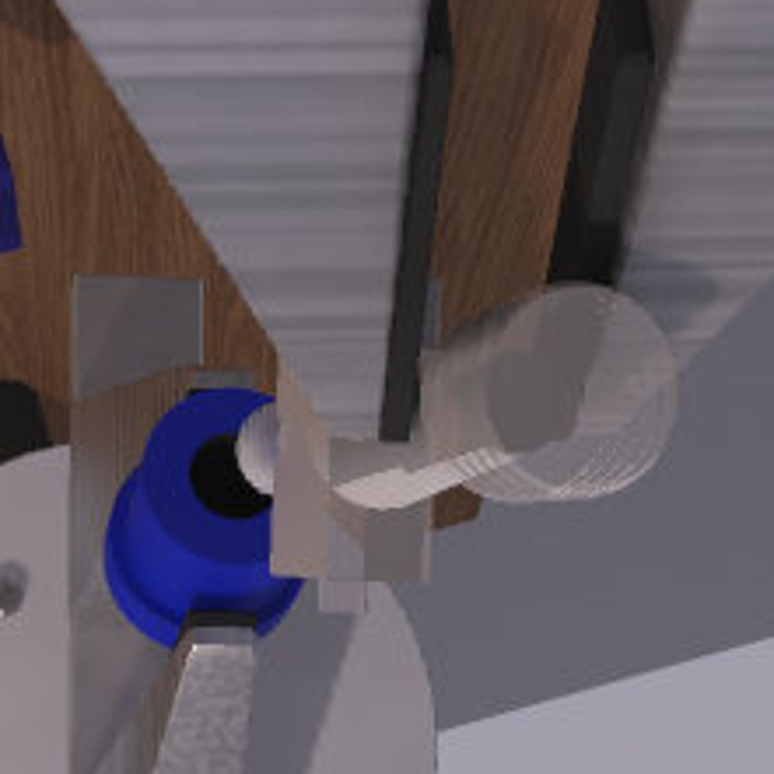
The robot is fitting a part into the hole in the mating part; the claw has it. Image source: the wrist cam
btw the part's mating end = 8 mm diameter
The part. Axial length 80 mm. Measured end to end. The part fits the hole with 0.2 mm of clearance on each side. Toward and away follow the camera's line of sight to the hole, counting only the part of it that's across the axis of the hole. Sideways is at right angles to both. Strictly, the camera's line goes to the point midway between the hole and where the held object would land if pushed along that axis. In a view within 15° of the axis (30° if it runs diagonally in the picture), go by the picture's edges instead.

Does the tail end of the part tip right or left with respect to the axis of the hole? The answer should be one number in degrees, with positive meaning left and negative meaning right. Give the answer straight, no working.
-9

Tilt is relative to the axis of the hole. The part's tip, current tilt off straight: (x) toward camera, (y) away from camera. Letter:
y

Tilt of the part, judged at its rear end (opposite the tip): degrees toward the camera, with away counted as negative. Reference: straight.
16°

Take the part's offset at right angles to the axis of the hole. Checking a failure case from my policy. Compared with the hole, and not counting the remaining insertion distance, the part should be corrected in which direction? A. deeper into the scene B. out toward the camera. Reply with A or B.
A

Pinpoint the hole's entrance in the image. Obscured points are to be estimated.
(235, 475)

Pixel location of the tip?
(282, 449)

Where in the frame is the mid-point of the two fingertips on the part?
(470, 400)

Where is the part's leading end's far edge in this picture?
(301, 408)

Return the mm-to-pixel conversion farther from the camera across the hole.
10.4

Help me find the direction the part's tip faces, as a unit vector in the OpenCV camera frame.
[-0.20, -0.05, 0.98]

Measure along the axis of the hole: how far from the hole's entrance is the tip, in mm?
13 mm

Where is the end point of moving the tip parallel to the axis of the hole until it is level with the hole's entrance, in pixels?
(260, 500)
